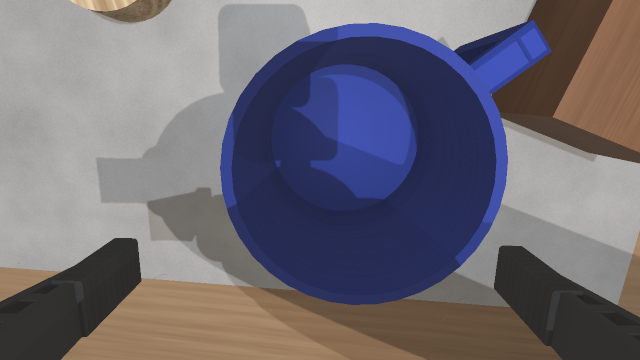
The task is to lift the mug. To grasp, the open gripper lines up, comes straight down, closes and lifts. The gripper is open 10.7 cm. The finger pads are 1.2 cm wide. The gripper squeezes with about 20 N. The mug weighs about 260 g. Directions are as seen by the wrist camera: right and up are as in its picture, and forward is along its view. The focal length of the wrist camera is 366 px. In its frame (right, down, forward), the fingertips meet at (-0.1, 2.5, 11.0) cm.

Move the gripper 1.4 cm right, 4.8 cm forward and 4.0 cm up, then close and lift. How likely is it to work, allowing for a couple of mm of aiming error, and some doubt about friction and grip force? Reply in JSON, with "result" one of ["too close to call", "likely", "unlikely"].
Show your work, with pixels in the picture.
Open fingertips: (228, 144) and (474, 149)
Their height above the table: 4.8 cm
Way in: clear.
The fingers overlap it by 4.8 cm from their tips.
Width at the pads: 8.7 cm
Once gripped, the pads press on it head-on.
Weight: about 260 g
Center of mass: (360, 142), 0.7 cm horizontally from the middle of where it's gripped
The pads can hold that.
Answer: {"result": "likely"}

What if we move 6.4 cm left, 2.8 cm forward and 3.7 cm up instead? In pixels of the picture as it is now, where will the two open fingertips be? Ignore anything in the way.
(7, 146) and (290, 152)

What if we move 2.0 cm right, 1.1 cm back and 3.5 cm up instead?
(195, 139) and (589, 147)

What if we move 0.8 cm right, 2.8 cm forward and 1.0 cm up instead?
(198, 218) and (480, 223)
